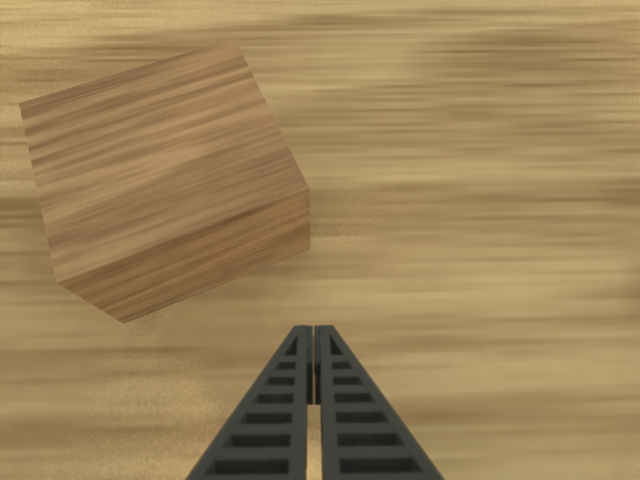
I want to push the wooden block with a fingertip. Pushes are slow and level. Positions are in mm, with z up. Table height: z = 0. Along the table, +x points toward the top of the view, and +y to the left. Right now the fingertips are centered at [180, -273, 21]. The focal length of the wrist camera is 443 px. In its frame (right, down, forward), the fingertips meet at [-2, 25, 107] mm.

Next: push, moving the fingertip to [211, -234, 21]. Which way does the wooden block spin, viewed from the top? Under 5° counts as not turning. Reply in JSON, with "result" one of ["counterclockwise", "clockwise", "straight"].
{"result": "clockwise"}
